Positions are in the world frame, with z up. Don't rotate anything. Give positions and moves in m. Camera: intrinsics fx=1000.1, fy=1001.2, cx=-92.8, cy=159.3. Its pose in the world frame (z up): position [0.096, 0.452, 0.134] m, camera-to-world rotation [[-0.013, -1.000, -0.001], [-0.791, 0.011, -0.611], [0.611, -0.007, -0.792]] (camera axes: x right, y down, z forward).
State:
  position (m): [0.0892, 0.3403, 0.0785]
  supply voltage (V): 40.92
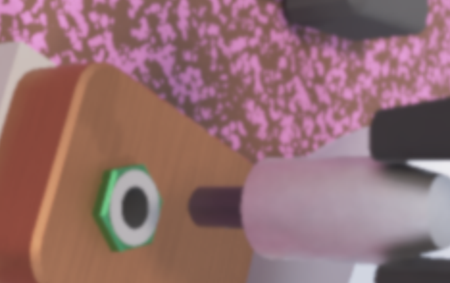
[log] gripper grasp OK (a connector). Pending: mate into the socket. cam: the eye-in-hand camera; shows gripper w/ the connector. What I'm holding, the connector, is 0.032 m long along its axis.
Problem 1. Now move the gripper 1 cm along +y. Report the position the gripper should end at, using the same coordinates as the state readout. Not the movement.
[0.0892, 0.3503, 0.0785]
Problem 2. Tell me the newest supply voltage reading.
40.92 V
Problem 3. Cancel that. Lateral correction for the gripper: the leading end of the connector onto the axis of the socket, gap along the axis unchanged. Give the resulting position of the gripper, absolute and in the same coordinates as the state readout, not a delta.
[0.0888, 0.3419, 0.0785]
